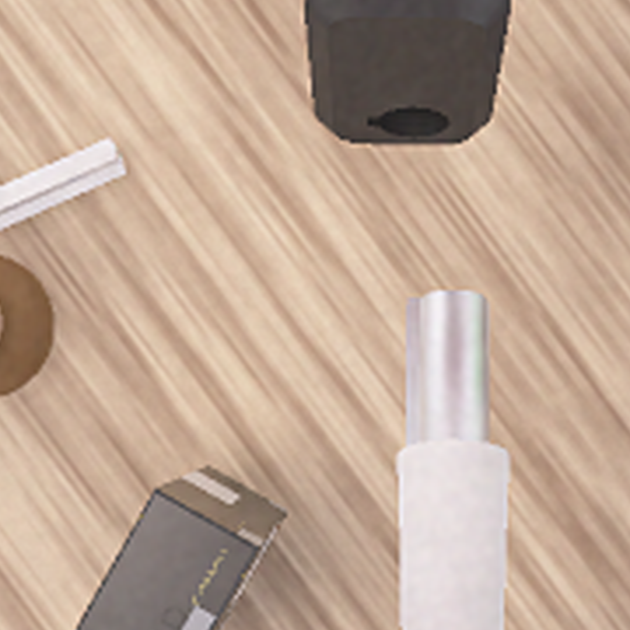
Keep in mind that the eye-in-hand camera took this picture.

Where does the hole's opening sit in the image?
(413, 122)
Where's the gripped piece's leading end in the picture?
(453, 300)
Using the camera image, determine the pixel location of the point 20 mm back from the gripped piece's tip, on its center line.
(453, 547)
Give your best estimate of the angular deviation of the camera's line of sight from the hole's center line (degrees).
66°
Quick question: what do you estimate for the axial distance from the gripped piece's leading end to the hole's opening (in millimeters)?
17.9 mm
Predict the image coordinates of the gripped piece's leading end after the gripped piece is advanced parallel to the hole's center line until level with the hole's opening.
(455, 96)
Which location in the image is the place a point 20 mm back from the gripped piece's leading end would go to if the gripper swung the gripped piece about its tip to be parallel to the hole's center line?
(451, 547)
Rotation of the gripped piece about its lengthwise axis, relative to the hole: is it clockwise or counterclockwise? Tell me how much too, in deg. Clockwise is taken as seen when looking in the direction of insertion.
Counterclockwise, 2°
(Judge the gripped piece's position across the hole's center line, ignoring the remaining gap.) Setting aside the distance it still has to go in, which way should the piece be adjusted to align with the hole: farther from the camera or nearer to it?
Farther
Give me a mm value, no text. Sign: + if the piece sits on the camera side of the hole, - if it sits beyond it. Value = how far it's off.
5.4
